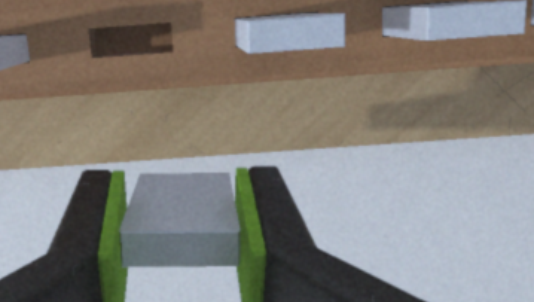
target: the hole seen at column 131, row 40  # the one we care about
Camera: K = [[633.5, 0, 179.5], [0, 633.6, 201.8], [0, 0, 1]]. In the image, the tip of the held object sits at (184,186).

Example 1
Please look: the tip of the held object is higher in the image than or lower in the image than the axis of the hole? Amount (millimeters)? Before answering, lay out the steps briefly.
Tip at (184,186), hole at (131,40)
Gap along the axis ≈ 22.1 mm
Pushed straight in, it lands at (185,160)
Its miss has a component of 119.4 px down in the image
Scale that way ≈ 4.67 px/mm
Offset = 119.4 / 4.67 = 25.6 mm
Answer: lower, 25.6 mm
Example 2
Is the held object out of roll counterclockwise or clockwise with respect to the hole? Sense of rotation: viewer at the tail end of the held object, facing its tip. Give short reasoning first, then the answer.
Across its tip, its midline runs from (140,187) to (229,186)
Matched to the hole, that would run from (140,189) to (229,183)
So it's rolled about 3° clockwise
Answer: clockwise
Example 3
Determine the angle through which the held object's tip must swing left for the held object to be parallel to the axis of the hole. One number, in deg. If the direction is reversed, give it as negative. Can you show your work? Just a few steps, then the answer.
Tip at (184,186)
30 mm back along its center line: (180,242)
If it were straight, that would be at (184,242)
The difference has a component of 3.9 px left
At about 7.04 px/mm, that's 3.9 / 7.04 = 0.6 mm
Its tail end leans asin(0.6 / 30) = 1° that way, so its tip points right
Answer: 1
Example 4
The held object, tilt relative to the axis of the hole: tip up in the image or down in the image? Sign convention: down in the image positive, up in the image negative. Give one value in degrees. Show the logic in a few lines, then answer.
Tip at (184,186)
30 mm back along its center line: (180,242)
If it were straight, that would be at (184,242)
The difference has a component of 0.2 px down in the image
At about 6.61 px/mm, that's 0.2 / 6.61 = 0.0 mm
Its tail end leans asin(0.0 / 30) = 0° that way
Answer: 0
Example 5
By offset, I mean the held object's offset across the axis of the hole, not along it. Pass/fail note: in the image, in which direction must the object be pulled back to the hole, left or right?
Left
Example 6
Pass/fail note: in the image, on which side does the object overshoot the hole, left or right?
Right
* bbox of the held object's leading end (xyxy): [140, 172, 229, 200]
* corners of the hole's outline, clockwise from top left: (88,28), (171,22), (173,52), (91,58)
